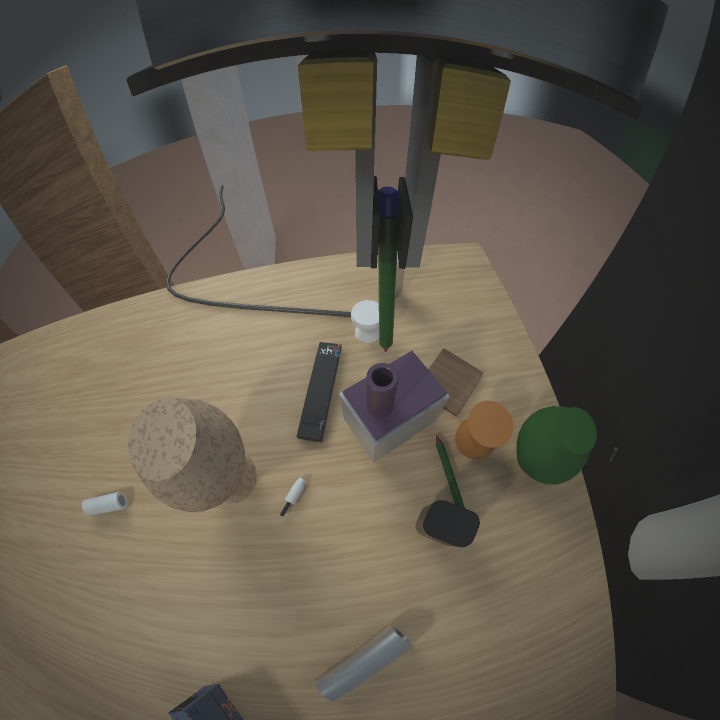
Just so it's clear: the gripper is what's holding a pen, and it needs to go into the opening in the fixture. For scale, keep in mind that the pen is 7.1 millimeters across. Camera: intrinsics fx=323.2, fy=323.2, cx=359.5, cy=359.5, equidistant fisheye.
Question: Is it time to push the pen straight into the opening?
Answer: Yes. It's lined up and straight, so push it straight in.
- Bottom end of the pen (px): (385, 351)
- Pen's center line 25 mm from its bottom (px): (386, 321)
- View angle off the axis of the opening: 27 deg
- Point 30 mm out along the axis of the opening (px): (384, 349)
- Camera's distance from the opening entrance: 19.2 cm
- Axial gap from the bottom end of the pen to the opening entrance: 26.3 mm
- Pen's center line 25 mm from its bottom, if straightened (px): (388, 323)
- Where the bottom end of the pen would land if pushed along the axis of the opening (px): (383, 374)
